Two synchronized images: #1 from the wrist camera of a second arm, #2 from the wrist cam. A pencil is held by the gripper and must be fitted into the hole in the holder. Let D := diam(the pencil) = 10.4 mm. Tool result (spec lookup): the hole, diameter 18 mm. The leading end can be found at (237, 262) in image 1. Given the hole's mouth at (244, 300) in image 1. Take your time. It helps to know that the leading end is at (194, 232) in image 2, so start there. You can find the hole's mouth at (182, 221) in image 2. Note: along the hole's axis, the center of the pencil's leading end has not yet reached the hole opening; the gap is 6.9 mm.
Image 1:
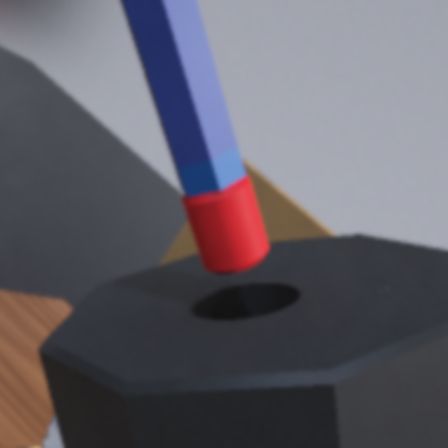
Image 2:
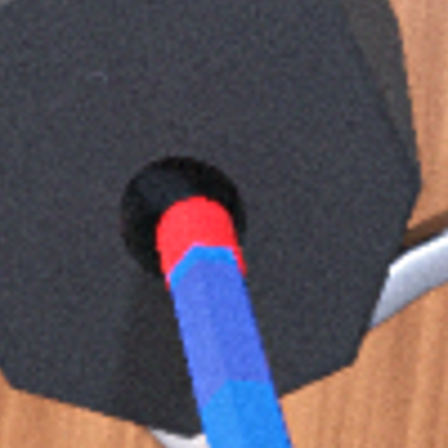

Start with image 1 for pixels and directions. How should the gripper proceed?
Tilt the pencil's tail end 8.9° right and 4.8° away from the camera, pivoting on its leading end. Then guide it straight in.
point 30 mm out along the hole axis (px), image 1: (217, 97)
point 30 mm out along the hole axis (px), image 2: (171, 318)
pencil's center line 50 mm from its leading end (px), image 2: (248, 437)
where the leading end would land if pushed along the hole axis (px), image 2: (196, 212)
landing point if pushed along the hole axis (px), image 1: (243, 305)
